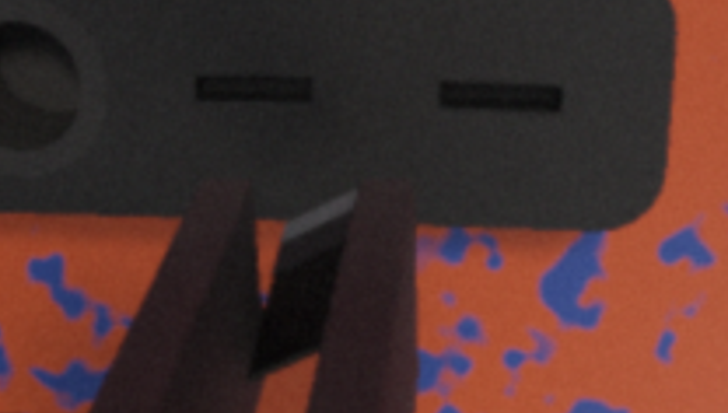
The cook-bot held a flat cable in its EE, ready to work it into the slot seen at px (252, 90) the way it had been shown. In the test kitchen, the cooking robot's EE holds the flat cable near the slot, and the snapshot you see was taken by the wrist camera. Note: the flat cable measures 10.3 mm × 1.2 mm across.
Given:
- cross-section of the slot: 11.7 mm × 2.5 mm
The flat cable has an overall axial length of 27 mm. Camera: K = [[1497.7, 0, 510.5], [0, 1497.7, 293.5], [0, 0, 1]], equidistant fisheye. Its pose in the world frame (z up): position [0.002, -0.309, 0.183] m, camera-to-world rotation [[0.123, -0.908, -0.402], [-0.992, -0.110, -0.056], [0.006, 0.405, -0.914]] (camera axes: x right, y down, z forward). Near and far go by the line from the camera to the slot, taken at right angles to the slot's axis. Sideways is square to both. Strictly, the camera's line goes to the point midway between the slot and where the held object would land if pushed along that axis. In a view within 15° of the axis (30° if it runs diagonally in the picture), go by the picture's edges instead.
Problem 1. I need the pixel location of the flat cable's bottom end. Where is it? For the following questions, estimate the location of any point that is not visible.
(332, 207)
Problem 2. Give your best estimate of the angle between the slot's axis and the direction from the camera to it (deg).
19
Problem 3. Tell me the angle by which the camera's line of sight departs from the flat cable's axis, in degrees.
28
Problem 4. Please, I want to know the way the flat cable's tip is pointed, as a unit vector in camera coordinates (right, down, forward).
[0.00, -0.51, 0.86]
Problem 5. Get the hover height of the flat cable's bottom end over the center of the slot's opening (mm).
5.1
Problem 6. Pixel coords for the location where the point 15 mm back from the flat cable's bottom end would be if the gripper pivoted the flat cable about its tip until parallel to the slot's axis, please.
(315, 266)
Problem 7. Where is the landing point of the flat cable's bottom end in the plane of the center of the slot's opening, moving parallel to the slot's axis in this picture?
(337, 189)
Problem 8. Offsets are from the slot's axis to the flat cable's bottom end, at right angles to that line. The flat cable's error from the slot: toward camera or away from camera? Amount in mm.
Away from camera, 6.3 mm.
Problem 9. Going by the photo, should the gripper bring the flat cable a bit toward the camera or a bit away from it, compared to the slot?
A bit toward the camera, 6.3 mm.
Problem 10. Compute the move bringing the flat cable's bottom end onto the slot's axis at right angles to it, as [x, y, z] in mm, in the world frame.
[9.4, 9.3, 0.0]
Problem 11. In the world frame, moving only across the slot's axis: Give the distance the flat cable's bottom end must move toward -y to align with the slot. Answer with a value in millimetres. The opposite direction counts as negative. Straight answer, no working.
-9.3
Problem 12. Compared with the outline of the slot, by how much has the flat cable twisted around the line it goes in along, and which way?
Anticlockwise, 30°.
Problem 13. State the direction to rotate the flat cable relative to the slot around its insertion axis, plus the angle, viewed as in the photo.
clockwise, 30°
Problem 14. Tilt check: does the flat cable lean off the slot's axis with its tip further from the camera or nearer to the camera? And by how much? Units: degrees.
6° nearer
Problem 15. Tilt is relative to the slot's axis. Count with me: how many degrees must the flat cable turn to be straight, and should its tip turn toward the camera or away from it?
6 degrees, away from the camera.
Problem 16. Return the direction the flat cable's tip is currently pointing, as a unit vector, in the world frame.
[0.12, 0.01, -0.99]
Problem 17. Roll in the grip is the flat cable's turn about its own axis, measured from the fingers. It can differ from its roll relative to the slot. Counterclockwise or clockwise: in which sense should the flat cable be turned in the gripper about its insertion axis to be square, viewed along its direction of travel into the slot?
Clockwise
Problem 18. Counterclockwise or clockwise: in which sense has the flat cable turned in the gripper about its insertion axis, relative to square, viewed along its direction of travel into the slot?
Counterclockwise
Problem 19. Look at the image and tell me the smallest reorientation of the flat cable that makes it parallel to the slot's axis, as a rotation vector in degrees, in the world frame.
[0, 7, 0]
